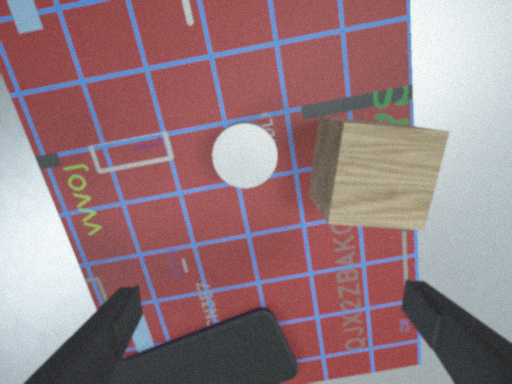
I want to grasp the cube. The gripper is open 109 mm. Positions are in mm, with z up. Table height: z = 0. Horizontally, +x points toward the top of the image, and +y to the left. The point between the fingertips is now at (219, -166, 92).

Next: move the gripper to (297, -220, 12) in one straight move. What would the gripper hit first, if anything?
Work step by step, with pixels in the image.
Path of the gripper's tip: (273, 296) to (353, 100)
Height above the table: 92 mm to 12 mm
After 61 mm, a finger hits the cube at (430, 167).
Answer: The cube
